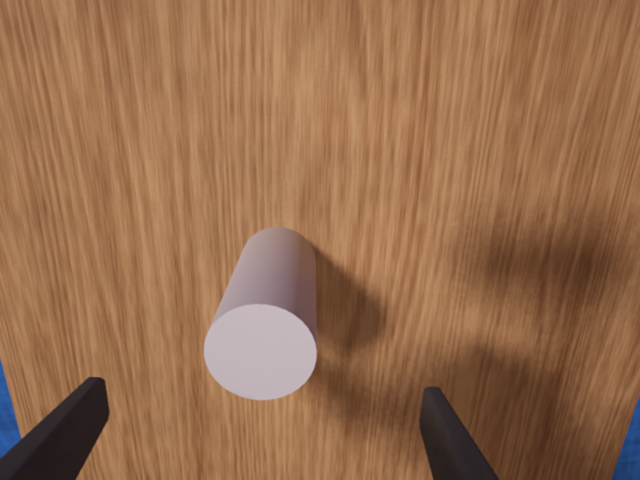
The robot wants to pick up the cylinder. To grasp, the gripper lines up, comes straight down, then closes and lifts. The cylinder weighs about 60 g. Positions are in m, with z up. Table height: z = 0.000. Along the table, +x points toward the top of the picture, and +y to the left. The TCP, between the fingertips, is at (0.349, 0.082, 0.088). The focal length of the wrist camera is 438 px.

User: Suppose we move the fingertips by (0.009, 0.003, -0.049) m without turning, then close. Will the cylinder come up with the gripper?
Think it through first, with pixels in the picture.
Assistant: Open fingertips: (155, 287) and (386, 294)
Their height above the table: 0.039 m
Way in: clear.
The fingers overlap it by 0.033 m from their tips.
Width at the pads: 0.033 m
Once gripped, the pads press on it head-on.
Weight: about 60 g
Center of mass: (271, 298), 0.005 m horizontally from the middle of where it's gripped
The pads can hold that.
Answer: Yes.

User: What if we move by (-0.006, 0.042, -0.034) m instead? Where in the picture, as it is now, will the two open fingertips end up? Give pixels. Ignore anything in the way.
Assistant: (34, 345) and (280, 353)

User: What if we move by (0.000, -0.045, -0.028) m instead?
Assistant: (279, 339) and (534, 347)

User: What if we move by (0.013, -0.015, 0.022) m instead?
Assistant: (121, 415) and (514, 426)
